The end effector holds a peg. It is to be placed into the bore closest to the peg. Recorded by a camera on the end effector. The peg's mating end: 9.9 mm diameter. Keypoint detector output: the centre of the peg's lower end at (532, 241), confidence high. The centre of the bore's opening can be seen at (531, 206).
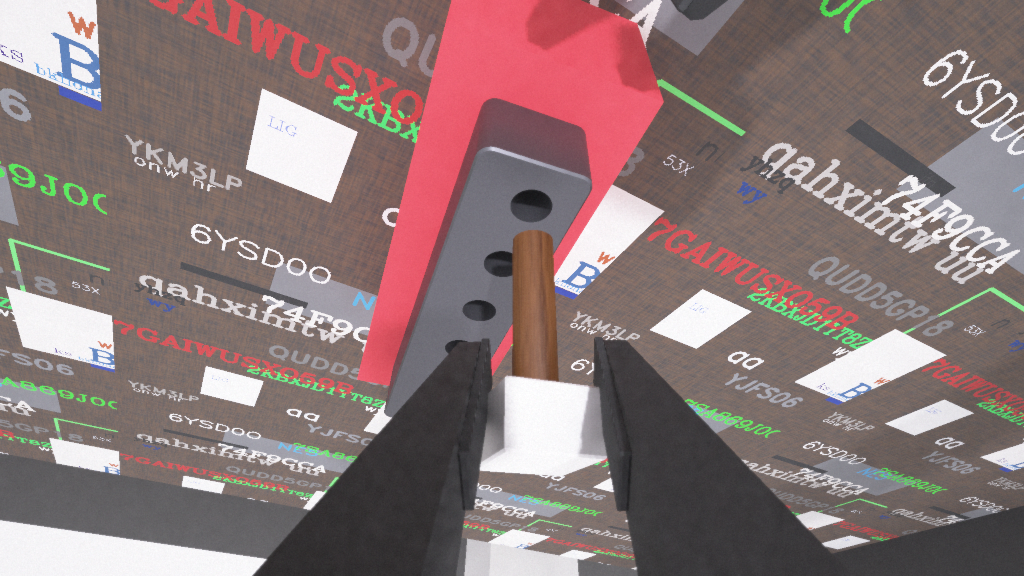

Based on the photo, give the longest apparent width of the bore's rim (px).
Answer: 42 px
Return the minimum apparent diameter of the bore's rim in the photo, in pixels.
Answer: 33 px
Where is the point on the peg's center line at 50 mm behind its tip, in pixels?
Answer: (536, 450)
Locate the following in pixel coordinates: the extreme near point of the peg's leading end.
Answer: (532, 229)
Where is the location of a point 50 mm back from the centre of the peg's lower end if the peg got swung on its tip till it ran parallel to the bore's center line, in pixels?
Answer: (533, 431)
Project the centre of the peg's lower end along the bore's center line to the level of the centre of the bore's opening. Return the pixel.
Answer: (532, 195)
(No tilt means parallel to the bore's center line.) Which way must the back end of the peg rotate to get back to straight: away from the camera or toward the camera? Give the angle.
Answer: Toward the camera, 12°
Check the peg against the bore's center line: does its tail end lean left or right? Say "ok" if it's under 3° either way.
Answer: ok
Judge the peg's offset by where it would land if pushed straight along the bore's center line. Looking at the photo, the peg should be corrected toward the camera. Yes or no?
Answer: No
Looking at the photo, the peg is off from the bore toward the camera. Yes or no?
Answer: Yes
